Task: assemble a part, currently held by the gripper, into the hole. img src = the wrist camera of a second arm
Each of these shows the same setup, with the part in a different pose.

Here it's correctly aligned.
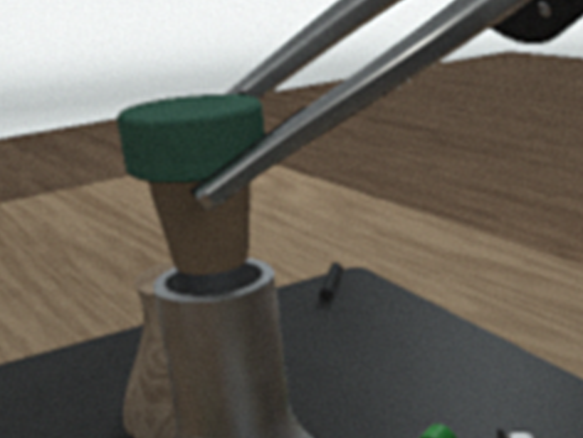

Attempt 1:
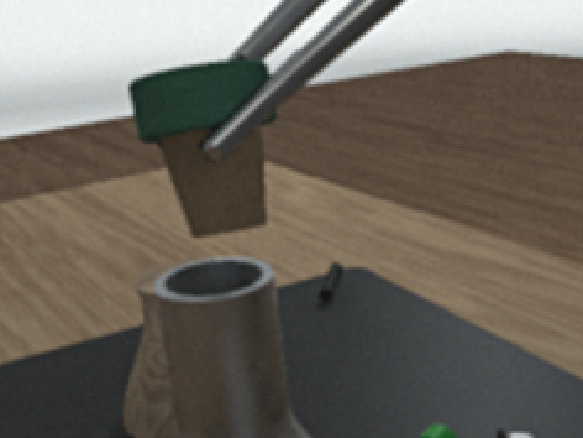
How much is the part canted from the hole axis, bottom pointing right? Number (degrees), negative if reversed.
4

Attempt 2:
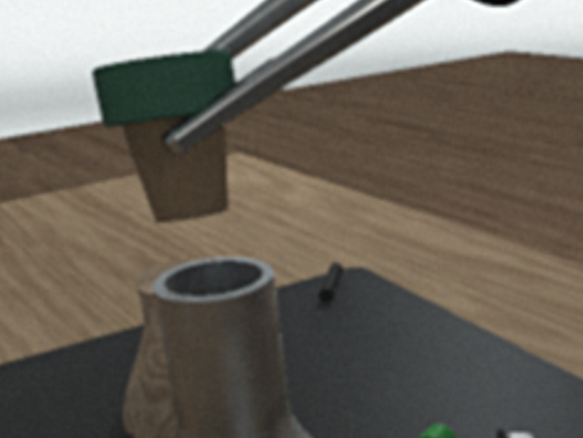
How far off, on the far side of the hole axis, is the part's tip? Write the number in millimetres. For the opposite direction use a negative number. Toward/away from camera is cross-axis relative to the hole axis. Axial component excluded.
10.0
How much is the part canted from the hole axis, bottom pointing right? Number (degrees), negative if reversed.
3

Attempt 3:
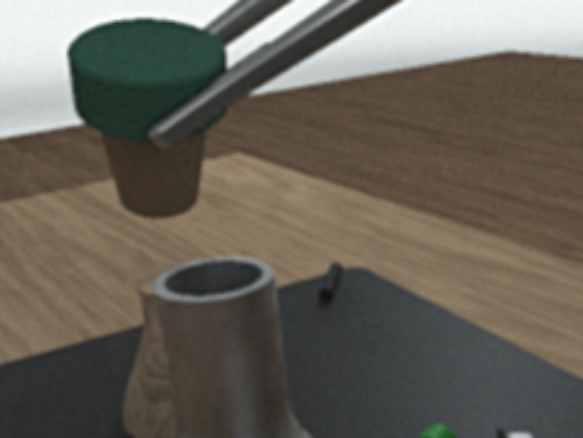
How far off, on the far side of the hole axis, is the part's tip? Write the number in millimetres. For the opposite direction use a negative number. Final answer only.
4.4
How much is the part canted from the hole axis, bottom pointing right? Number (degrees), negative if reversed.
-5

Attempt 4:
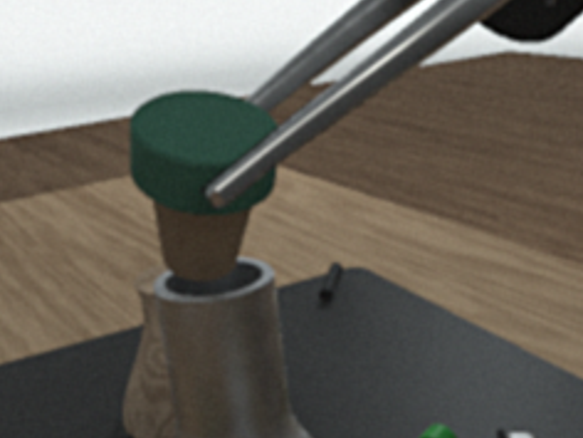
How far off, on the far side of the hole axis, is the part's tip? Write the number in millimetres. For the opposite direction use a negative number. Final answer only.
5.0
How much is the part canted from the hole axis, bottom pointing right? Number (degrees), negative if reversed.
-9

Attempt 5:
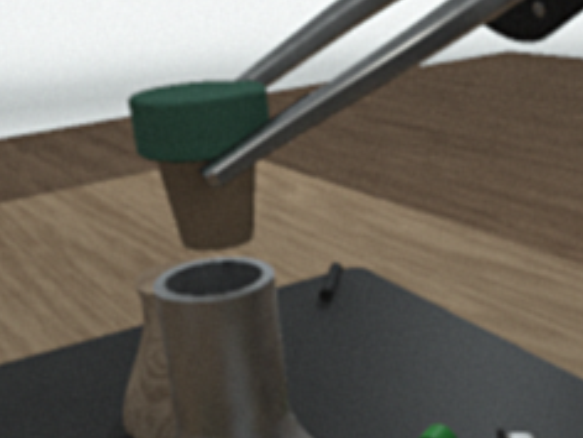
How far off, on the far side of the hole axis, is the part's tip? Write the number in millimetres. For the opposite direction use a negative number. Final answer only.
13.4
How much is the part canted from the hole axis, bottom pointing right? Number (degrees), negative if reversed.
0

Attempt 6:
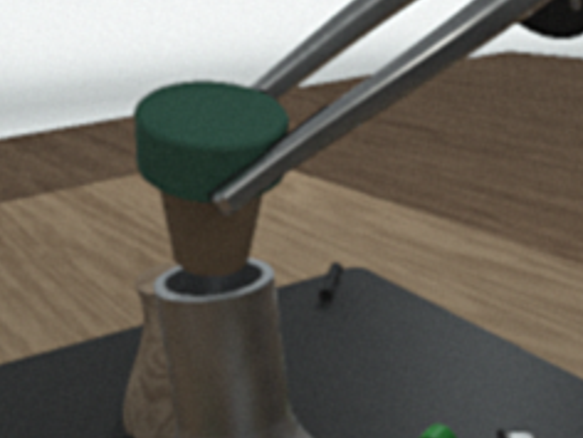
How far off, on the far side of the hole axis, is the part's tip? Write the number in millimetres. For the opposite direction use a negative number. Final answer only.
-2.6
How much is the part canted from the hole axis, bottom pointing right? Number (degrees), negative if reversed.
-7

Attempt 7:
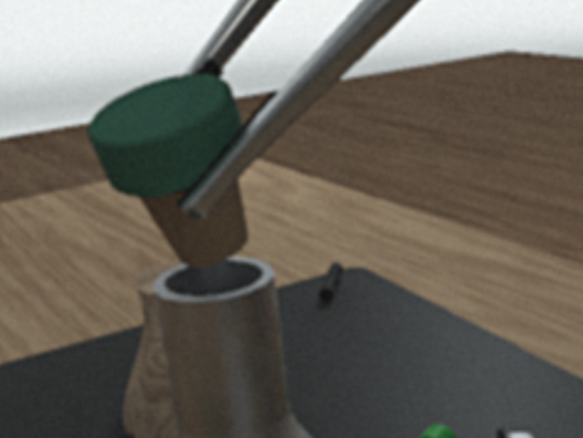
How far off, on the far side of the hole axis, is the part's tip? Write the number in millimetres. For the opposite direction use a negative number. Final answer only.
2.6
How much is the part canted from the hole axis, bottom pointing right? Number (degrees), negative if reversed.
12
